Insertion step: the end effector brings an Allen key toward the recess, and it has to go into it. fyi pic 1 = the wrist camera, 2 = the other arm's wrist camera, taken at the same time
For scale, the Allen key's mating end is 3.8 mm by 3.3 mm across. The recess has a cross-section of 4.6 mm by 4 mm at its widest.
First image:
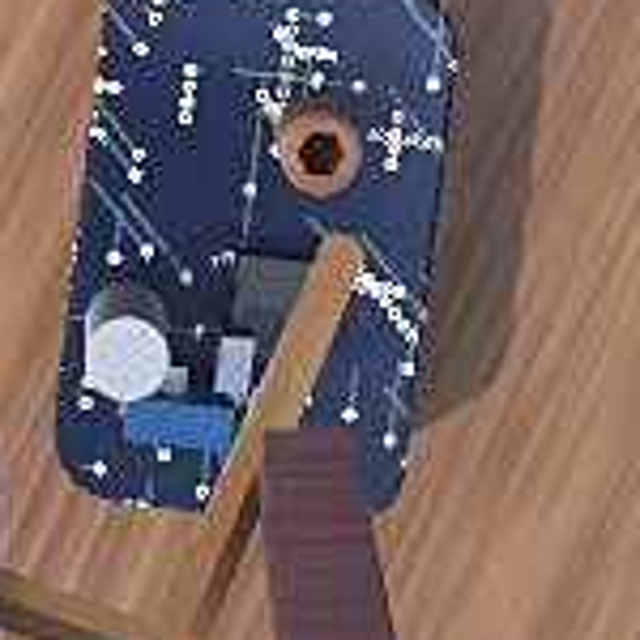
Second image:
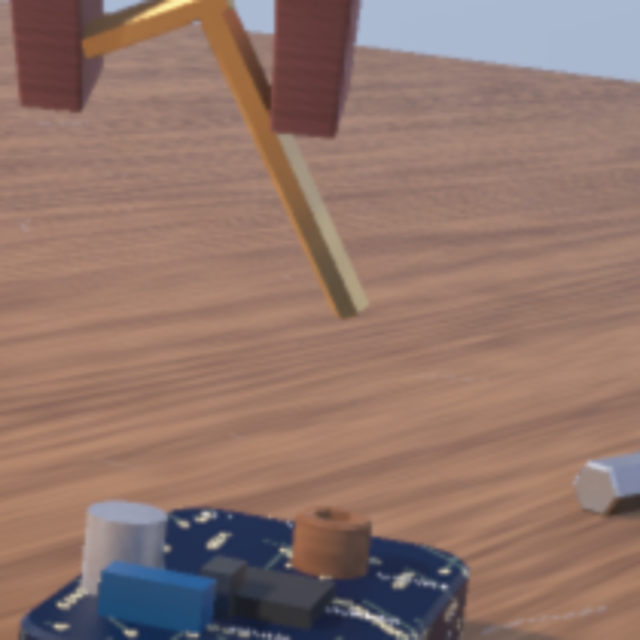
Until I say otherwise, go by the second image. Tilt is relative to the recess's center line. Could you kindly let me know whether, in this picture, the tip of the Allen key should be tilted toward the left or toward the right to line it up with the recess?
The tip should be tilted toward the left.
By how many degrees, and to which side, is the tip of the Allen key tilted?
26° to the right
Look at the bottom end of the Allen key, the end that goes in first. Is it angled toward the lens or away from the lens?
away
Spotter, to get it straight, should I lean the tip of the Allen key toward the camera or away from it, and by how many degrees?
Toward the camera, 23°
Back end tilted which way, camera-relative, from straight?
Toward the camera.
